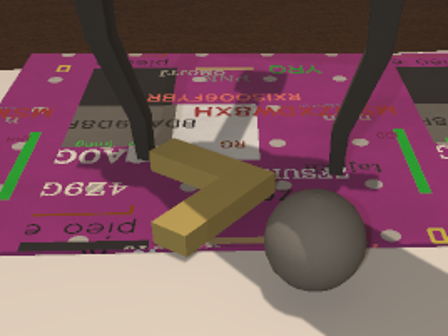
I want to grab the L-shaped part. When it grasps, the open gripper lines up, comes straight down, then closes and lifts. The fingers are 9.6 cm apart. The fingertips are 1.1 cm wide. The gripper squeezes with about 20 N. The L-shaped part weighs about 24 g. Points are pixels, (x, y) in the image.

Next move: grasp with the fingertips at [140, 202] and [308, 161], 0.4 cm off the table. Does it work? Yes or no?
Yes
